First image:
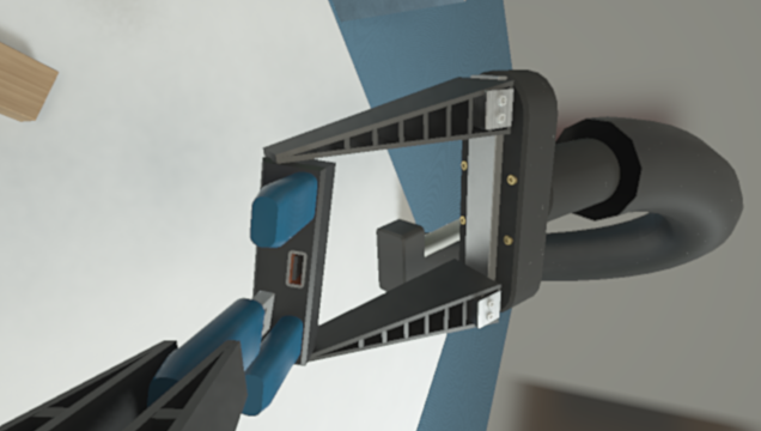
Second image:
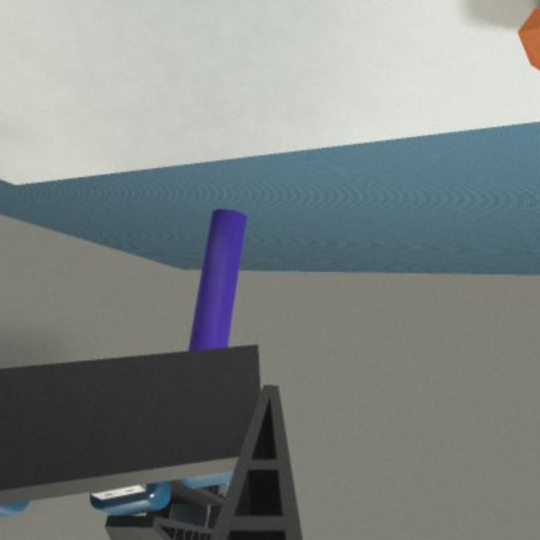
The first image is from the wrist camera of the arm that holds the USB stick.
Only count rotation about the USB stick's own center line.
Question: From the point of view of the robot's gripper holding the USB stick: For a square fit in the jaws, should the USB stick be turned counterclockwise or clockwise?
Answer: counterclockwise

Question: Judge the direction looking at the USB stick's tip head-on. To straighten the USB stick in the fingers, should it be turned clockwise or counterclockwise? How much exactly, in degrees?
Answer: 13 deg clockwise

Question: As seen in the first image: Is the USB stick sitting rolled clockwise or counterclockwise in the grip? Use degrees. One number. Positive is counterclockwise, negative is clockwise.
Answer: -13

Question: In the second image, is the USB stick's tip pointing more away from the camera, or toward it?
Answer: toward

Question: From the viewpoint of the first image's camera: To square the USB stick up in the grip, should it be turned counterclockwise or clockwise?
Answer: counterclockwise
